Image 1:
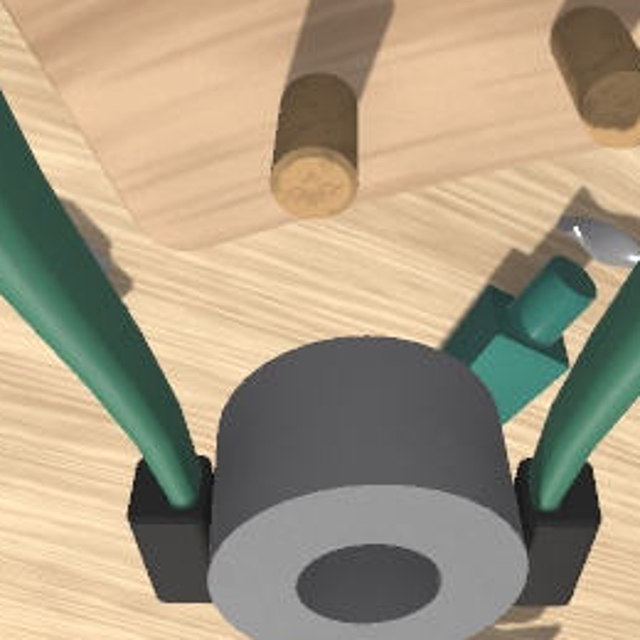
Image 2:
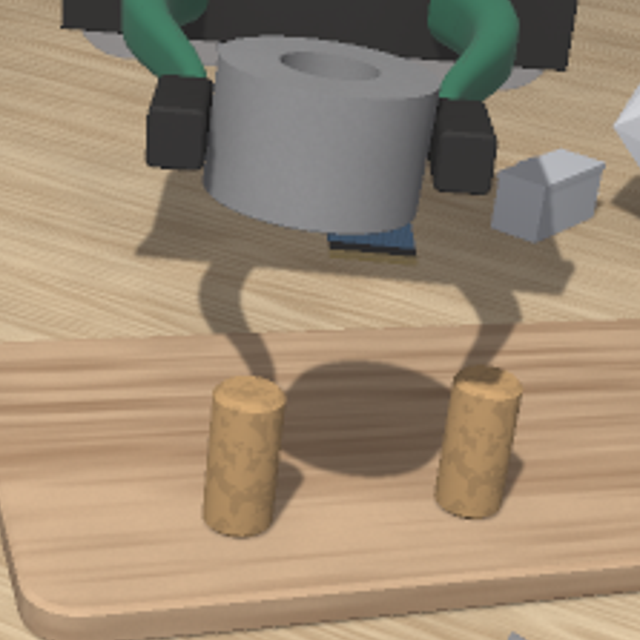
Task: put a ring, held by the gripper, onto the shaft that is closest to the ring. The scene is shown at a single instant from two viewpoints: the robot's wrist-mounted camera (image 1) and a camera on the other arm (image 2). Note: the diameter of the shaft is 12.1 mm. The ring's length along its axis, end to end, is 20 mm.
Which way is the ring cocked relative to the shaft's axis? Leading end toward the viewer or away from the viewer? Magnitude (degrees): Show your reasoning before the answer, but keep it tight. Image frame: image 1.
If it were straight, the ring would be seen about 49° from end-on
It's seen about 48° from end-on
Its back end leans 49 - 48 = 1° toward the viewer, so its leading end points away from the viewer
=> 1° away
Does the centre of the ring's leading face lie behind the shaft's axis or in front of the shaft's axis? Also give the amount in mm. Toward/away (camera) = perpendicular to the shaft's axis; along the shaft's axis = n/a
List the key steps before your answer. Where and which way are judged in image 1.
Image 1: leading end at [359, 440], shaft at [313, 188]
Image 2: leading end at [309, 196], shaft at [250, 389]
Let g be the gap along the axis, d the offset away from image 1's camera, and s the offset to the right in image 1
s ≈ 6.1 mm
In image 1 it looks 27.8 mm out along the axis: 0.54 g + 0.84 d - 0.04 s = 27.8
In image 2 it looks 29.2 mm out along the axis: 0.89 g - 0.45 d - 0.01 s = 29.2
Solving: g = 37.6 mm, d = 9.2 mm
=> 9.2 mm behind
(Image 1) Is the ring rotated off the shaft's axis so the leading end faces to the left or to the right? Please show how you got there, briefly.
Leading end at [359, 440]
10 mm back along its center line: [364, 510]
If it were straight, that would be at [360, 512]
The difference has a component of 3.9 px to the right
At about 9.46 px/mm, that's 3.9 / 9.46 = 0.4 mm
Its back end leans asin(0.4 / 10) = 2° that way, so its leading end points to the left
=> left
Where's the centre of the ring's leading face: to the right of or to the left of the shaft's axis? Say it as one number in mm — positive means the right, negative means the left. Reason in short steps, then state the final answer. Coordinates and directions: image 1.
Leading end at [359, 440], shaft at [313, 188]
Gap along the axis ≈ 37.5 mm
Pushed straight on, it lands at [357, 242]
Its miss has a component of 44.3 px to the right
Scale that way ≈ 7.25 px/mm
Offset = 44.3 / 7.25 = 6.1 mm
=> 6.1
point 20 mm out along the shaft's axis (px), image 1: [309, 278]
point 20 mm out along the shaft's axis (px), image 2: [261, 277]
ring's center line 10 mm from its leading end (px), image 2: [320, 130]
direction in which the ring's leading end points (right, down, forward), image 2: [-0.14, 0.90, 0.42]
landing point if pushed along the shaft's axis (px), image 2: [284, 419]
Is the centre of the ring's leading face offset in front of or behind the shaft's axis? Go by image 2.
in front
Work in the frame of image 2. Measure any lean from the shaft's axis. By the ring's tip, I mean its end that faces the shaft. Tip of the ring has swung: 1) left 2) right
1
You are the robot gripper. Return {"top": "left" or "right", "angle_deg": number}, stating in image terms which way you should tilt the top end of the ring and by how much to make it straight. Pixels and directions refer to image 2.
{"top": "left", "angle_deg": 2}
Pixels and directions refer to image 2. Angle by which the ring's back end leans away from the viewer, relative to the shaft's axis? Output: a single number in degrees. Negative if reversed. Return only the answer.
1
